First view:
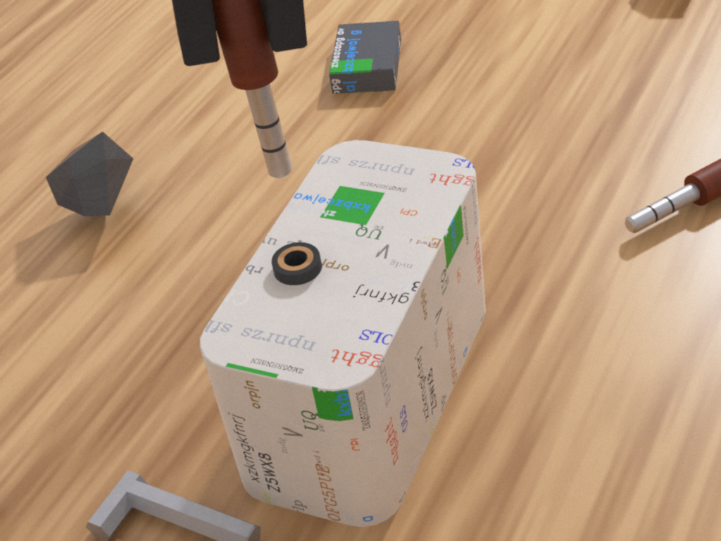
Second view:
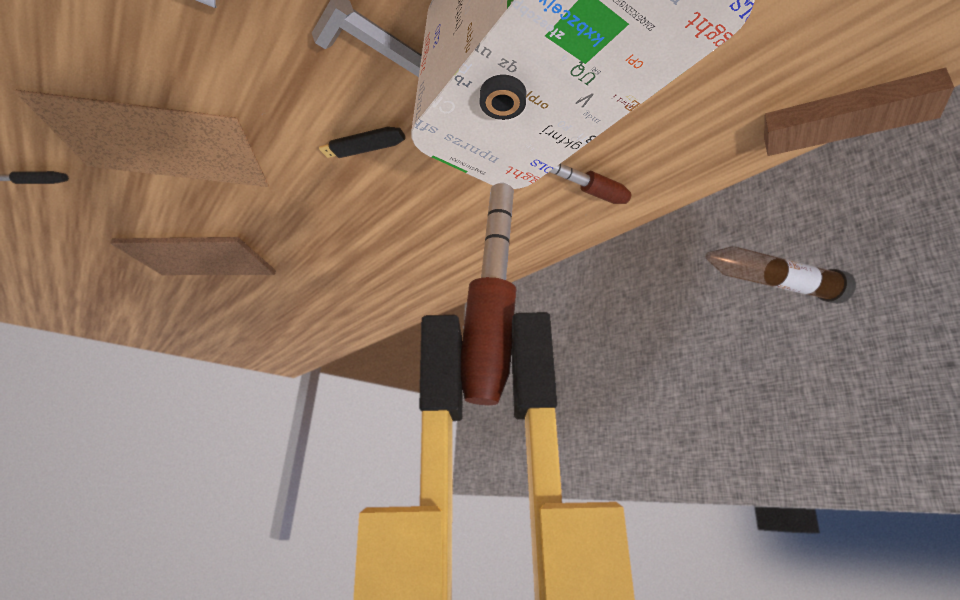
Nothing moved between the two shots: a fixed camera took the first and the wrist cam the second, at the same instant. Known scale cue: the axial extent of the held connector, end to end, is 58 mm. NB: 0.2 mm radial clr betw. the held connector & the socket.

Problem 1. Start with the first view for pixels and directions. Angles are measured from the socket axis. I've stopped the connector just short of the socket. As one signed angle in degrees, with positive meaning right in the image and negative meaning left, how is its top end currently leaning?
-3°

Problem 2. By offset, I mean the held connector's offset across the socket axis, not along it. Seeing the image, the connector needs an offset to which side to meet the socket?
The left
